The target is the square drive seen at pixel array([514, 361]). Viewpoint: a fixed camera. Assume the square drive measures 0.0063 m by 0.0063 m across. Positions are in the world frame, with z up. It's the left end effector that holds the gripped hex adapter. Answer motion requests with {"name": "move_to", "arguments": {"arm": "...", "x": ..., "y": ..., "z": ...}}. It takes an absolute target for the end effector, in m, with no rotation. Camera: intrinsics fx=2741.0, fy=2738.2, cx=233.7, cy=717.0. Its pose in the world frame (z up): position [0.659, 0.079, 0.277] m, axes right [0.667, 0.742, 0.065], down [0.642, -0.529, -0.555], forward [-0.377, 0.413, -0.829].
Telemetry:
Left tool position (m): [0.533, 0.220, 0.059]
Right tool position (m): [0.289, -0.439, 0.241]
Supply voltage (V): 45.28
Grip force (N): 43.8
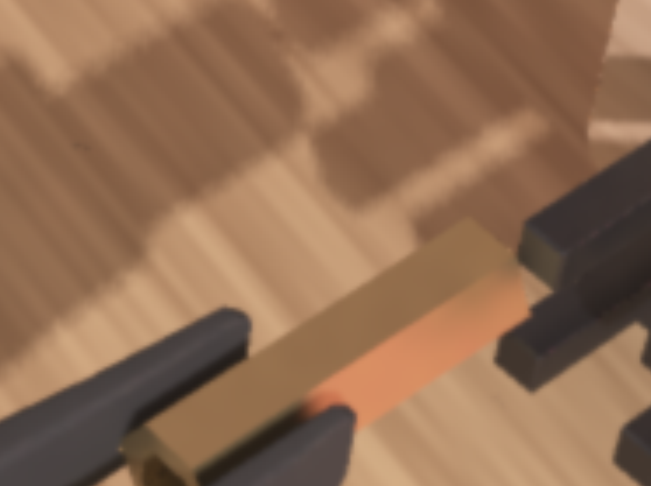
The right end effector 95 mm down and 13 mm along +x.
{"name": "move_to", "arguments": {"arm": "right", "x": 0.302, "y": -0.439, "z": 0.146}}
